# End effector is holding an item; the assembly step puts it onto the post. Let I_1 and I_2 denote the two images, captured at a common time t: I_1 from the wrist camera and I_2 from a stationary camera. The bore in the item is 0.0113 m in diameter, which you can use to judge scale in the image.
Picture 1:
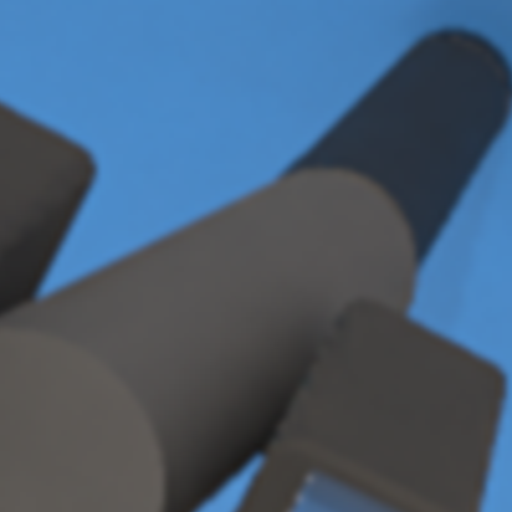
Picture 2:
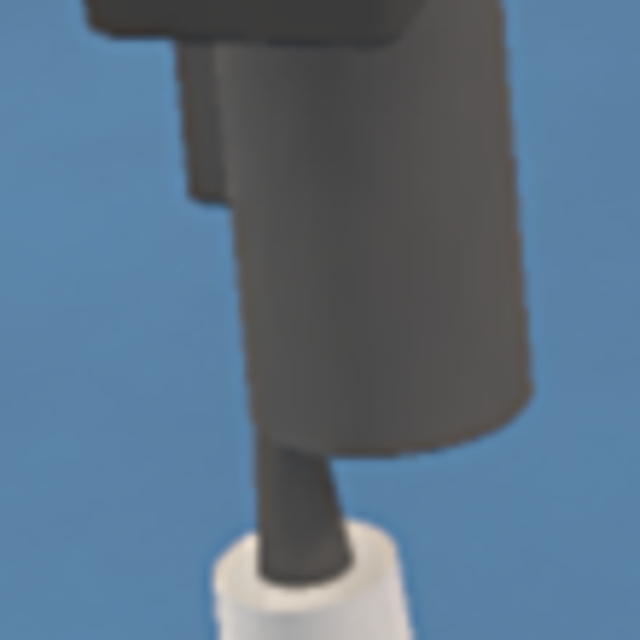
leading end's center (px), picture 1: (321, 268)
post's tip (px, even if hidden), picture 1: (268, 329)
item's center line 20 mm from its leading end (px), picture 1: (228, 331)
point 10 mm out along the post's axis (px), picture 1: (236, 370)
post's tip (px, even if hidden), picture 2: (283, 403)
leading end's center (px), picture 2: (392, 407)
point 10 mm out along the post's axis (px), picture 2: (258, 218)
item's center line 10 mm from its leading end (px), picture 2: (375, 210)
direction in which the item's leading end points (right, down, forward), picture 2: [0.06, 0.96, 0.28]
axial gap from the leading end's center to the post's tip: 1 mm
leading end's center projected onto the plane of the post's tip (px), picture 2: (394, 422)
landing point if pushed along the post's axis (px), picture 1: (323, 265)
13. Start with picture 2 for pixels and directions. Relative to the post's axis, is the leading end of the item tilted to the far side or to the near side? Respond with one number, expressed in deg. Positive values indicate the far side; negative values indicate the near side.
-6
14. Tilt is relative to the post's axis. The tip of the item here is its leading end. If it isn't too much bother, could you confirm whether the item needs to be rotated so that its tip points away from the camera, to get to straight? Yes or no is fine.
Yes
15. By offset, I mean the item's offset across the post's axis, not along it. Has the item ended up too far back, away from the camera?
No
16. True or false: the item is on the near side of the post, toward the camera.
True
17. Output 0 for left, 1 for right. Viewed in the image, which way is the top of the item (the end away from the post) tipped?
1
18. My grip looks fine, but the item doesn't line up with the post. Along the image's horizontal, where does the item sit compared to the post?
To the right of it.
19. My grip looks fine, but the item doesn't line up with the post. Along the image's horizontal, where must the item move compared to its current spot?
To the left of it.
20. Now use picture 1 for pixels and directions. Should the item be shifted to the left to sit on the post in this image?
Yes
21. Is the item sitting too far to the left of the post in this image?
No
